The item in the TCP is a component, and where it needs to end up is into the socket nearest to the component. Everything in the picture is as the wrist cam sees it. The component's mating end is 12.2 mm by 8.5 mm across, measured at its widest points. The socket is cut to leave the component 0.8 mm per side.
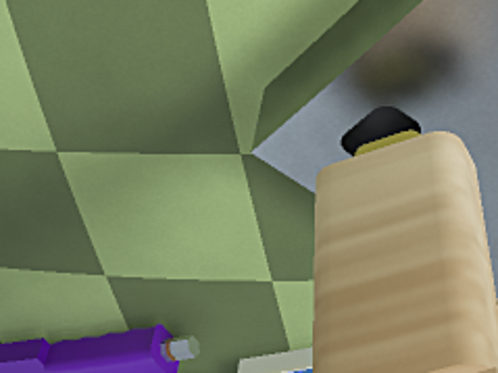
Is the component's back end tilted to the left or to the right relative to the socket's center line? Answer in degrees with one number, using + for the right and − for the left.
3
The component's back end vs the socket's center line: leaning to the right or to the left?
right
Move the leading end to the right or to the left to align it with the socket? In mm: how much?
2.4 mm left
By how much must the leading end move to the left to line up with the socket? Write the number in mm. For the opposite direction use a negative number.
2.4
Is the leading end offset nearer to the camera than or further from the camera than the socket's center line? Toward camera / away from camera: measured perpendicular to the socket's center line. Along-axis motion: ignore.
nearer
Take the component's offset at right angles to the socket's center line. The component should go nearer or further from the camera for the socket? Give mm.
Further, 3.5 mm.
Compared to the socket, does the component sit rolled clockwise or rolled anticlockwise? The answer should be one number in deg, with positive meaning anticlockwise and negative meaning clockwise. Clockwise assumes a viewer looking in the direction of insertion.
-26
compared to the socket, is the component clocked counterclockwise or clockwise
clockwise
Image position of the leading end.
(394, 154)
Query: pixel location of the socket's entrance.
(380, 136)
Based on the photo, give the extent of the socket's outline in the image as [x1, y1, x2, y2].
[340, 106, 420, 166]
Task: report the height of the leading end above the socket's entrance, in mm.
8.2
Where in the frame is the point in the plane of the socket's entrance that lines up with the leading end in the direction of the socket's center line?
(394, 122)
